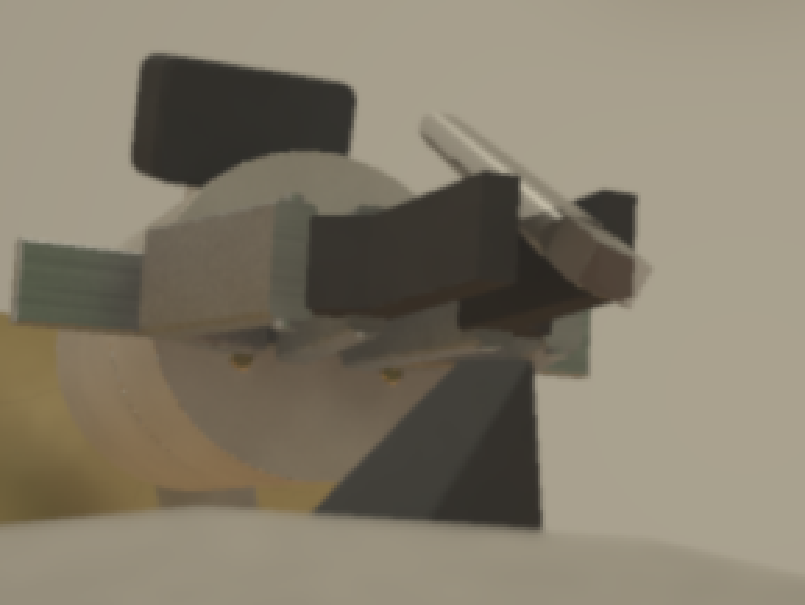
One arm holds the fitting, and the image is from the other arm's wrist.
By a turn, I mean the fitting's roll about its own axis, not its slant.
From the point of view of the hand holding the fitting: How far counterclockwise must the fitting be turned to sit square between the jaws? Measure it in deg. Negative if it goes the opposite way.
-16
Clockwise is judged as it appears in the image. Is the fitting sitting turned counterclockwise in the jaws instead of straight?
No
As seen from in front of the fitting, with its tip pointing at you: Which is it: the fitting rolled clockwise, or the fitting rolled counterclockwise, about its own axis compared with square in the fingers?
Clockwise
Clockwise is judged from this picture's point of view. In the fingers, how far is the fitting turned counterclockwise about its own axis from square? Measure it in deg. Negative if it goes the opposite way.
-16
